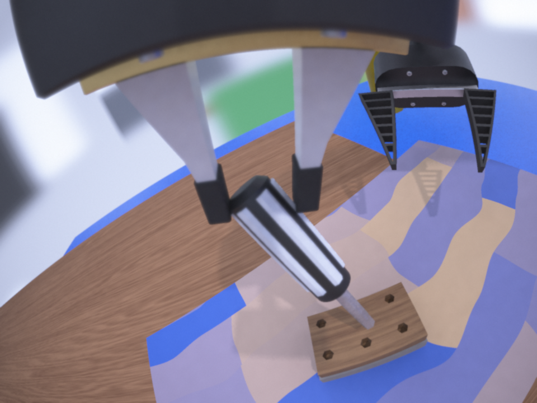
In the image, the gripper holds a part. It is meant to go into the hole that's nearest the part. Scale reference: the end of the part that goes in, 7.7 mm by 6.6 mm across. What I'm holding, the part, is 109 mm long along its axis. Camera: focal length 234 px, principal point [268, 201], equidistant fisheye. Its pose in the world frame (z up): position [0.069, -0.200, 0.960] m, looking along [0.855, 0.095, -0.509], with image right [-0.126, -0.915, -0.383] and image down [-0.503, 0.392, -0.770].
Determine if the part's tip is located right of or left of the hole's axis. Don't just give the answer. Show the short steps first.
Lower end at [369, 324], hole at [366, 342]
Gap along the axis ≈ 18.4 mm
Pushed straight in, it lands at [370, 334]
Its miss has a component of 5.9 px right
Scale that way ≈ 1.5 px/mm
Offset = 5.9 / 1.5 = 3.9 mm
Final answer: Right

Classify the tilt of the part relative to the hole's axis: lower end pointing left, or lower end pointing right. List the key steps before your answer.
Lower end at [369, 324]
50 mm back along its center line: [327, 279]
If it were straight, that would be at [363, 281]
The difference has a component of 35.7 px left
At about 2.16 px/mm, that's 35.7 / 2.16 = 16.5 mm
Its upper end leans asin(16.5 / 50) = 19° that way, so its lower end points right
Final answer: Right

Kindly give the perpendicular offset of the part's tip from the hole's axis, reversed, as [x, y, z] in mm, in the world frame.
[-4.2, 5.1, 0.0]

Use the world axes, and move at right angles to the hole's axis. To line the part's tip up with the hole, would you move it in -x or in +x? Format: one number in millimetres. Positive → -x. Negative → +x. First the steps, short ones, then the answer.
Move right ≈ -3.9 mm, along [-0.23, -0.97, 0.00]
Move away from the camera ≈ -5.3 mm, along [0.97, -0.23, 0.00]
x: -3.9 × -0.23 + -5.3 × 0.97 = -4.2 mm
Final answer: 4.2

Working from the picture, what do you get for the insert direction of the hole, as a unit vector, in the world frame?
[0.00, 0.00, -1.00]

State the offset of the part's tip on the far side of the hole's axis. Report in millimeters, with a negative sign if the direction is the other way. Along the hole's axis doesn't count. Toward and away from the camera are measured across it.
5.3

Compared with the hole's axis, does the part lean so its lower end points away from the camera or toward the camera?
Toward

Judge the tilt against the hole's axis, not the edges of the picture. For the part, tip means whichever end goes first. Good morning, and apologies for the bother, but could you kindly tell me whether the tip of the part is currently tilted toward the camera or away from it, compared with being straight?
Toward
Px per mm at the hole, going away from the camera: 1.4
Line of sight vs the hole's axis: 19°
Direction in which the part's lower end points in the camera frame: [0.65, 0.72, 0.24]
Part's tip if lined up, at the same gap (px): [364, 333]
